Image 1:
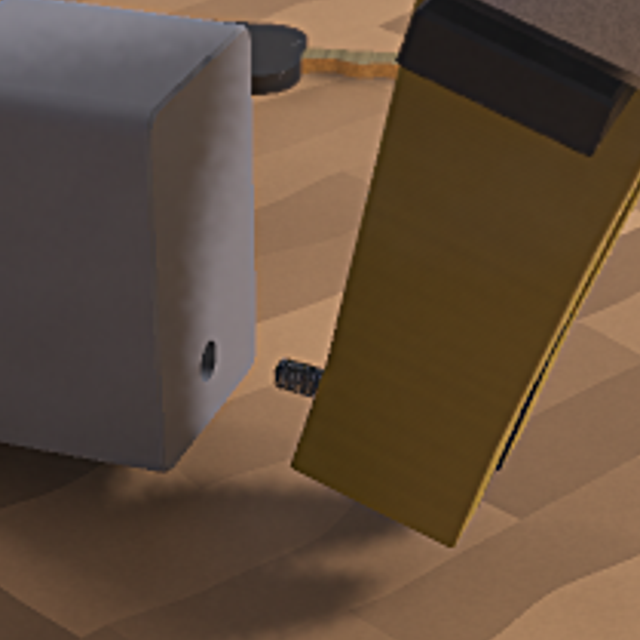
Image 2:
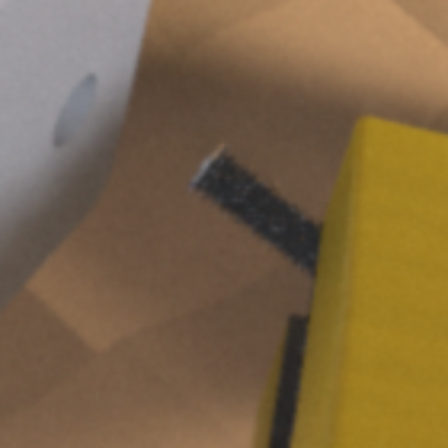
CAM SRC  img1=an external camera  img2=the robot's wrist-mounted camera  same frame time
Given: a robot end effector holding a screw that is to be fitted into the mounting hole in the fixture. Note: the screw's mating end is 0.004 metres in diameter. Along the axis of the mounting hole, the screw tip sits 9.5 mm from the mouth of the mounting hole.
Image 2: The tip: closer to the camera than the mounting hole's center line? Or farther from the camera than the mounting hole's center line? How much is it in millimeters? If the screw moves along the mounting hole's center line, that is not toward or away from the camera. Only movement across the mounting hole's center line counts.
0 mm

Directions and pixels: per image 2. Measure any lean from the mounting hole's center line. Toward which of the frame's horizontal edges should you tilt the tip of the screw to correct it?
Toward the bottom edge

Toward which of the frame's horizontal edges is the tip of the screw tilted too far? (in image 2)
Toward the top edge

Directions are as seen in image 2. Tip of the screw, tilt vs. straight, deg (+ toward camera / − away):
9°
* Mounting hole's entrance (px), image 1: (208, 361)
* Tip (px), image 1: (281, 372)
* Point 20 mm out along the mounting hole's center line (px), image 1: (360, 388)
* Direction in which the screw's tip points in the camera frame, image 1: [-0.84, -0.28, 0.47]
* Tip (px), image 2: (205, 166)
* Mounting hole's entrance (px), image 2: (75, 110)
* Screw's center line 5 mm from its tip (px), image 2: (266, 213)
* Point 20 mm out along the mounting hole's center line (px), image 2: (347, 242)
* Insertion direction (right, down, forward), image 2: [-0.90, -0.40, 0.14]
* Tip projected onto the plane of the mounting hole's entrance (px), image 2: (76, 104)
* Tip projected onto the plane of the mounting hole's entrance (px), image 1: (210, 360)

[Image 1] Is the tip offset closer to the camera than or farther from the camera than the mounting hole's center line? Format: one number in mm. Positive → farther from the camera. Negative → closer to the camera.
0

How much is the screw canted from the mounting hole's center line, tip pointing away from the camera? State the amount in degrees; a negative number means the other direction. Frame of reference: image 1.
13

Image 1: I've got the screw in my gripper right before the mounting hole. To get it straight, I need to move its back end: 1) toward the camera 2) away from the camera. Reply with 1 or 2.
2
